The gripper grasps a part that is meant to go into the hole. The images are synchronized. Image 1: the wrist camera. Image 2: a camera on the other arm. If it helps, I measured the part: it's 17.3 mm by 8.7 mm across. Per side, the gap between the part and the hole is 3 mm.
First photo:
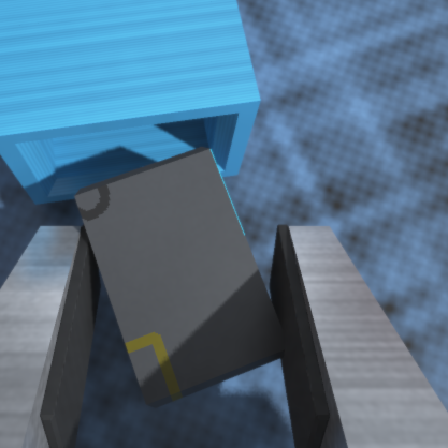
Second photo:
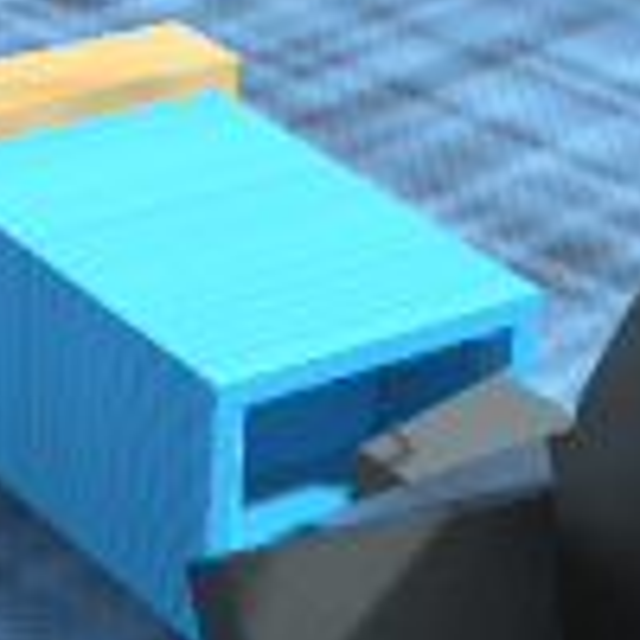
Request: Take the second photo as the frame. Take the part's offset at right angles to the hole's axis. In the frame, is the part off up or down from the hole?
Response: up
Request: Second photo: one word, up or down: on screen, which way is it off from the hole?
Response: up
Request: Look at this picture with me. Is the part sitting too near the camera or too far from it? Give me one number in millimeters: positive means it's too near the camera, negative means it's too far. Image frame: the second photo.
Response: +2 mm
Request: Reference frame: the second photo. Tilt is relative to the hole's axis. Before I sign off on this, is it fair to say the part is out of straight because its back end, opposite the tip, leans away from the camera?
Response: Yes
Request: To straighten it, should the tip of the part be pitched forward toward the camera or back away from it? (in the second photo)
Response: The tip should be pitched back away from the camera.
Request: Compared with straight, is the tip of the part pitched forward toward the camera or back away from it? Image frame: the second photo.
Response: The tip is pitched forward toward the camera.
